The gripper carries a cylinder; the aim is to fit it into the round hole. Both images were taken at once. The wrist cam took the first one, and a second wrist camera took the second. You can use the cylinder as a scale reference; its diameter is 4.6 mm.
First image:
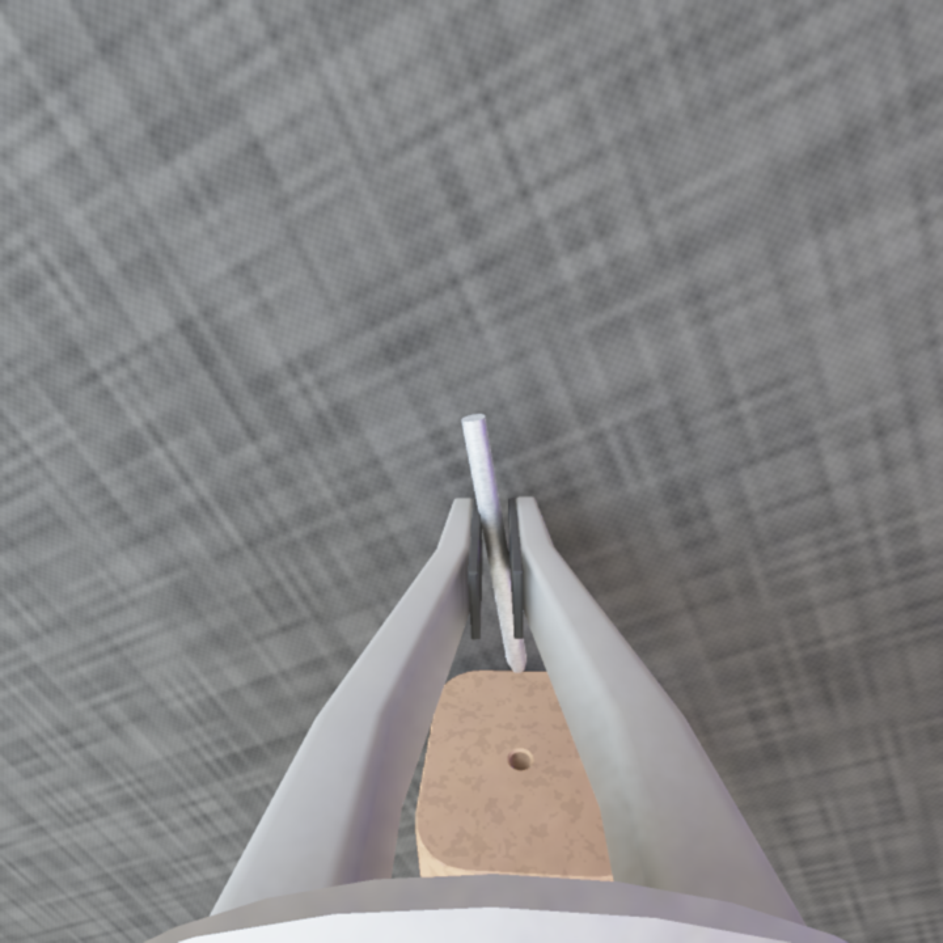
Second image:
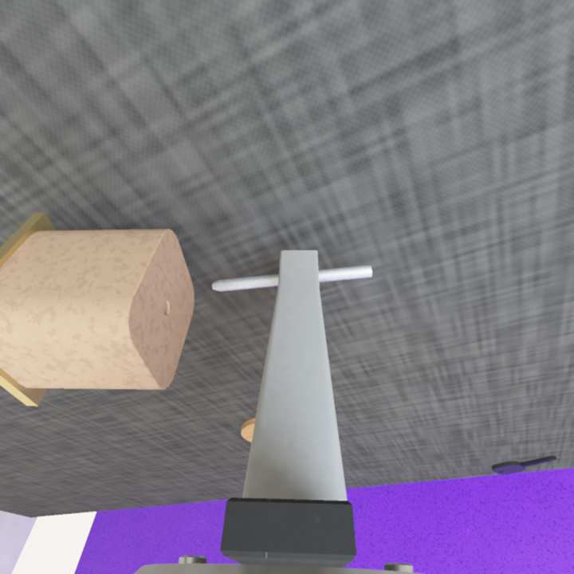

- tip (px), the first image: [518, 668]
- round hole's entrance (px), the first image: [520, 759]
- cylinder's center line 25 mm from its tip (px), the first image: [502, 578]
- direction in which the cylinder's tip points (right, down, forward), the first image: [0.17, 0.91, 0.37]
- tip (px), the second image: [213, 286]
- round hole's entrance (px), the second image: [166, 307]
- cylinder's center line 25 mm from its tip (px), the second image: [274, 280]
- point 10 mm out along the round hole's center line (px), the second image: [192, 307]
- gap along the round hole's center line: 16 mm
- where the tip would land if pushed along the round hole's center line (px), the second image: [174, 286]
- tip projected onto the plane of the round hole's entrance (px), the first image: [519, 720]

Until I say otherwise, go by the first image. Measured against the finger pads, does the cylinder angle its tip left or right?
right

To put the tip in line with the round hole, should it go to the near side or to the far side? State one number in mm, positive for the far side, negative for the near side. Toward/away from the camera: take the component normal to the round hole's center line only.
-11

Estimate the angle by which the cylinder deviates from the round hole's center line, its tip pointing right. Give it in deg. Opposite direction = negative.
+8

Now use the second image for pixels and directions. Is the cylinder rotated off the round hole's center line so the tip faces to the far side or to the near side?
far side

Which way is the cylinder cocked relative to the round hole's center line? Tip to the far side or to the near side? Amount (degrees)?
6° to the far side

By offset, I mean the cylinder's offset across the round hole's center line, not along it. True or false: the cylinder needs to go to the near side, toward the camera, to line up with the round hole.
True

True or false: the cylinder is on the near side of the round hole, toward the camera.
False
